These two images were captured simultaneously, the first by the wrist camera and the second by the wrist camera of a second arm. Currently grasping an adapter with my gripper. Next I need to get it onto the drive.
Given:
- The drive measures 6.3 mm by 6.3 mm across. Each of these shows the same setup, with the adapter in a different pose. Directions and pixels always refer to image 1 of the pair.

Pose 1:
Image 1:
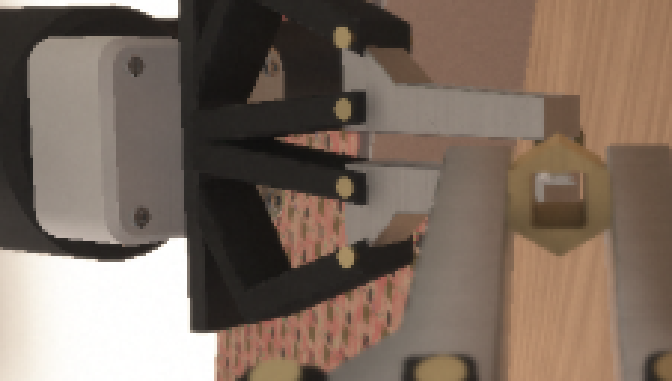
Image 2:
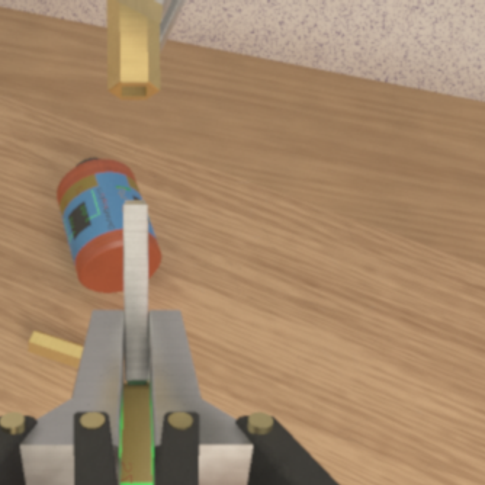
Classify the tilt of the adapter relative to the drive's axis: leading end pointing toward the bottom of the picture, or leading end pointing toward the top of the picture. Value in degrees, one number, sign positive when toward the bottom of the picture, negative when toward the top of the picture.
0

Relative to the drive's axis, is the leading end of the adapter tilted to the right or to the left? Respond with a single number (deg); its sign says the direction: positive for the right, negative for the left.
0

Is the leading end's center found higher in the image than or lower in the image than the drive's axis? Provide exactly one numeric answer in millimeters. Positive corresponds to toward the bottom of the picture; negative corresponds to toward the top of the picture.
0

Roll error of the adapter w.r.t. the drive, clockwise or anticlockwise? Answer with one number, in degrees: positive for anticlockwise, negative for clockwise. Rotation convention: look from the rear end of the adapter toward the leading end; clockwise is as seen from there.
0
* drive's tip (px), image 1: (558, 166)

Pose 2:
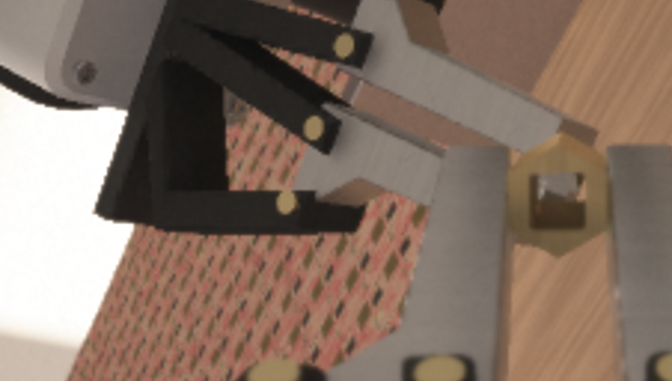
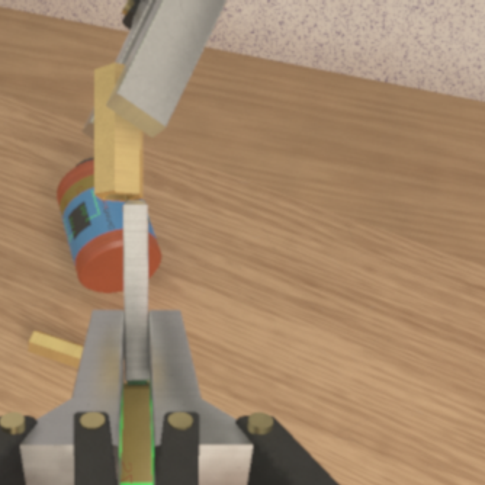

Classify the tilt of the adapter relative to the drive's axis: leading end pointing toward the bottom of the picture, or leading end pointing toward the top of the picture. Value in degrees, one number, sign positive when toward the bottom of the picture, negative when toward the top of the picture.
-1

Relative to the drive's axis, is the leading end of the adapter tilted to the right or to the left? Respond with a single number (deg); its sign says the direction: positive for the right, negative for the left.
1

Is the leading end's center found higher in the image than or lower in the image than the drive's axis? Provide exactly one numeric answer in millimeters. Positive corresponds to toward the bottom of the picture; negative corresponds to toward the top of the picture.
-4

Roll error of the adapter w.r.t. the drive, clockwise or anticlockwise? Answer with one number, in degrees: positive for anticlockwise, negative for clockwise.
21
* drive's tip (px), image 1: (551, 204)

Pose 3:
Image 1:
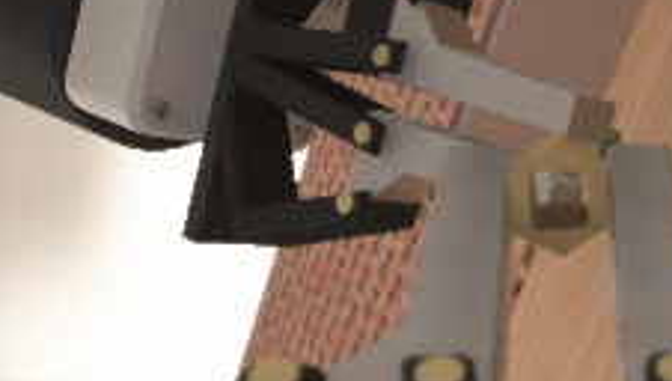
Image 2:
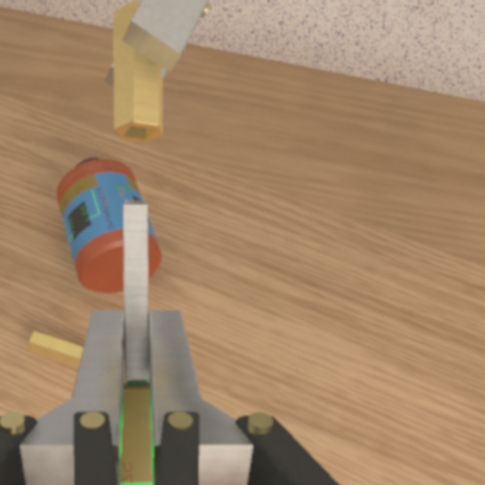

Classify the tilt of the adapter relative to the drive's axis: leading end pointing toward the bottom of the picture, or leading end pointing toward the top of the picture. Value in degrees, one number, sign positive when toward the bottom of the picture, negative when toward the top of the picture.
-1

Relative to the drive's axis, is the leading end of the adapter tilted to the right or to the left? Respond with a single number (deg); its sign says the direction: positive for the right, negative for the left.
-5

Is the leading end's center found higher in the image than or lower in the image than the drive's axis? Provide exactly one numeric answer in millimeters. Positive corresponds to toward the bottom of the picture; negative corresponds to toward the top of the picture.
2

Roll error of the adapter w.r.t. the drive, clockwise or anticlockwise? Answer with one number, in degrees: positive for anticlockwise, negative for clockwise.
18
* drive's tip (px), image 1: (562, 164)

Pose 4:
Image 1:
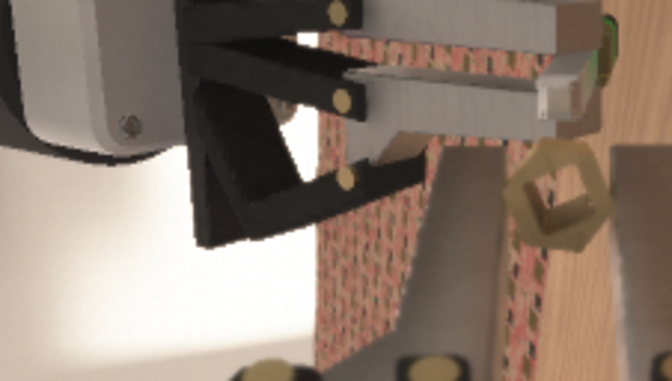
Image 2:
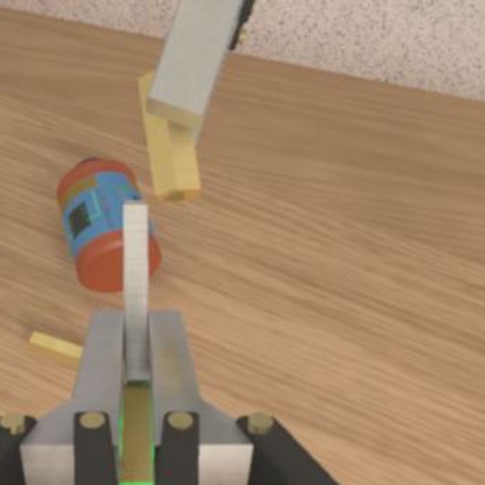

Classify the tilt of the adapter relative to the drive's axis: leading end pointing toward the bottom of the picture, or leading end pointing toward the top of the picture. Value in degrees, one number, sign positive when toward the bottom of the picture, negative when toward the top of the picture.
8

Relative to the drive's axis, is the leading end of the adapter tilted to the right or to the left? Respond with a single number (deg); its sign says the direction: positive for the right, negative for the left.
-5

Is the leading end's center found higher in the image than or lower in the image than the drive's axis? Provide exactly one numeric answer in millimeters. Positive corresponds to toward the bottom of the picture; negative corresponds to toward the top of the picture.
11

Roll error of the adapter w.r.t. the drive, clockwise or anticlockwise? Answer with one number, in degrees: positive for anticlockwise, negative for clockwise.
22
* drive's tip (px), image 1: (558, 99)

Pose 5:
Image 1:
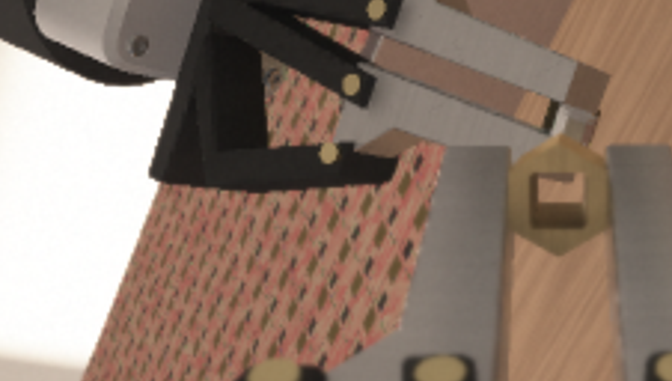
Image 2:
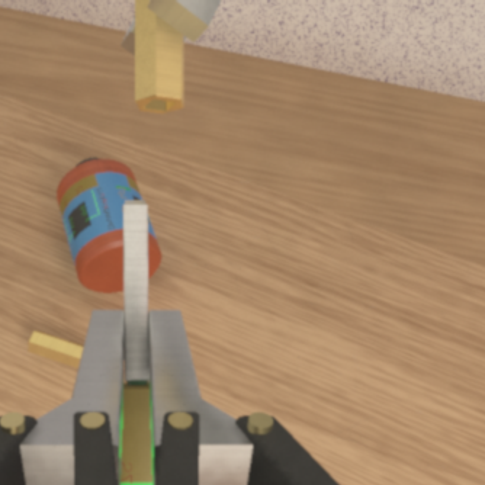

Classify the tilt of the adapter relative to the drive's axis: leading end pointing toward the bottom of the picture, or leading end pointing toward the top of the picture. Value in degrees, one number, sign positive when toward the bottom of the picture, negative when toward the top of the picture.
0

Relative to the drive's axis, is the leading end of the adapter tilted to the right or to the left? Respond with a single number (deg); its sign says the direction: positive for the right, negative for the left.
1

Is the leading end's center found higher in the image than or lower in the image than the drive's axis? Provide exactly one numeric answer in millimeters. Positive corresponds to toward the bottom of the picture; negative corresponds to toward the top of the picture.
6

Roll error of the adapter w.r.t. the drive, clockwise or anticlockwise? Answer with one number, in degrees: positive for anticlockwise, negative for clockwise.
19
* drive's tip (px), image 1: (574, 129)
